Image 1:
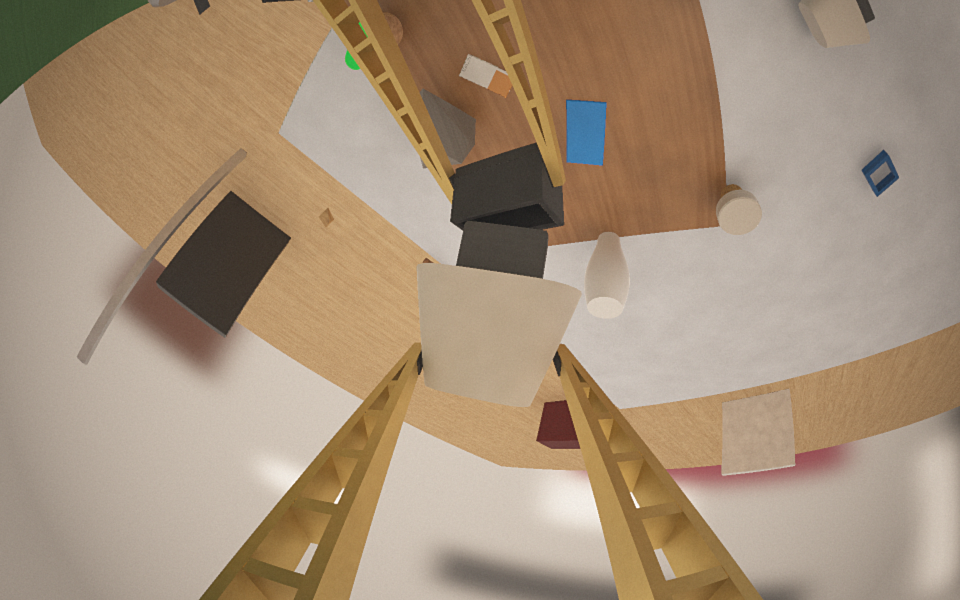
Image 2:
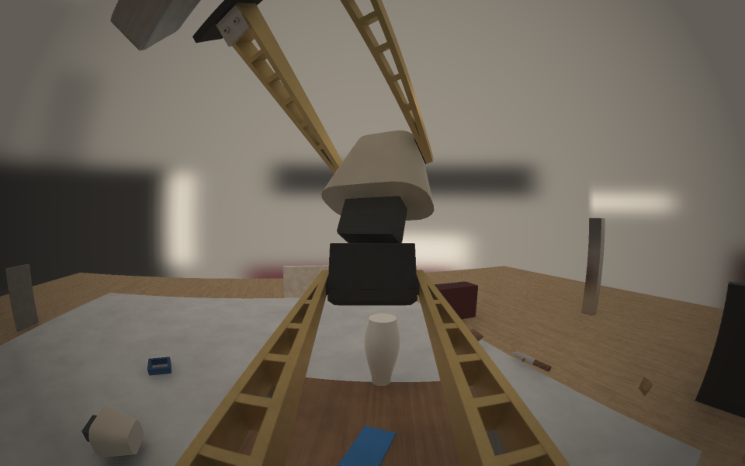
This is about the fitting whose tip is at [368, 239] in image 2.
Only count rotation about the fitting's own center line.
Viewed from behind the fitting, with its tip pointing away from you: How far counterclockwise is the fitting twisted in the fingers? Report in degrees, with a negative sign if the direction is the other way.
9
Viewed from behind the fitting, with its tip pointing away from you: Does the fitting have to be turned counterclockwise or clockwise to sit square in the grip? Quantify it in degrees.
Clockwise, 9°
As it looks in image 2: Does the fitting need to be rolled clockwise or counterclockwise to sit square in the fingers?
Counterclockwise
